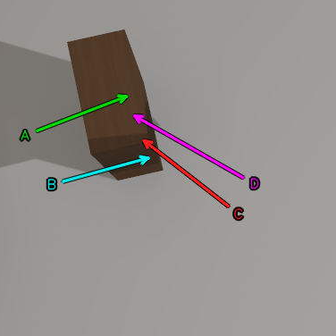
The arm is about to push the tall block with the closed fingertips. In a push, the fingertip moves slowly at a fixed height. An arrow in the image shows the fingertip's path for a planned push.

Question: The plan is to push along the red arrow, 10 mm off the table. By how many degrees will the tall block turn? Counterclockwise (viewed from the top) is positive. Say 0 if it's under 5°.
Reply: -29
